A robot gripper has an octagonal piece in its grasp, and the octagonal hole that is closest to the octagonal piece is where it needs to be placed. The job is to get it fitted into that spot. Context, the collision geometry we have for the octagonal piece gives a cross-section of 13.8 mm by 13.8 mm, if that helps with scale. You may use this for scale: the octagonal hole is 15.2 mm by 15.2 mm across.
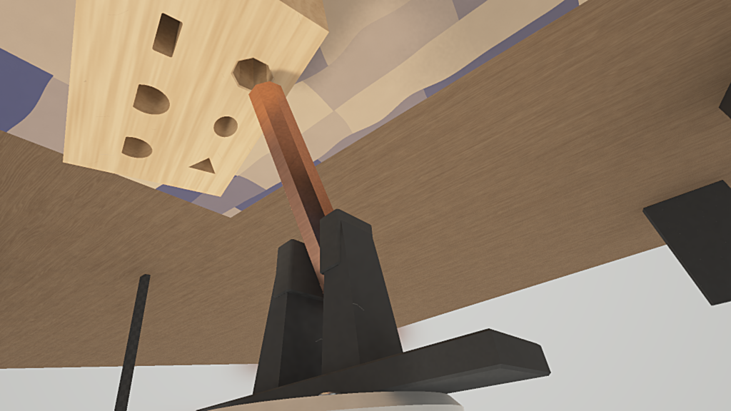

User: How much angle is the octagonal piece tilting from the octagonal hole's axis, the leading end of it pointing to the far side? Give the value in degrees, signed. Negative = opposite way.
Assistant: -7.1
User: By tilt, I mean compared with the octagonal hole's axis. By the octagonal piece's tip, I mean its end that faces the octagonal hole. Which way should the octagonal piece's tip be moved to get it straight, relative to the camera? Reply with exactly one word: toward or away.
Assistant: away
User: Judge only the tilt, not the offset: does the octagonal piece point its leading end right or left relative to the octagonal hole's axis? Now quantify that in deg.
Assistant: left, 15.8°
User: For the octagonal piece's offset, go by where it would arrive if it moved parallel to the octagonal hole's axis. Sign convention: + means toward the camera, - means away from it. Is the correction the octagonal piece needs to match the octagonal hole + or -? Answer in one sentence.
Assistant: The correction is +.
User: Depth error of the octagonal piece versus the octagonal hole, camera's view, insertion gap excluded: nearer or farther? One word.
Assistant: farther
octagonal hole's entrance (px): (253, 76)
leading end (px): (266, 94)
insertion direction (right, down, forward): [-0.18, -0.84, 0.52]
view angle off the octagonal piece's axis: 48.3°
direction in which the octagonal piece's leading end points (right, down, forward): [-0.40, -0.86, 0.32]
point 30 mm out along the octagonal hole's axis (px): (253, 126)
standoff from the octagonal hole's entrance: 8 mm
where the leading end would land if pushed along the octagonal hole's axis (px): (265, 82)
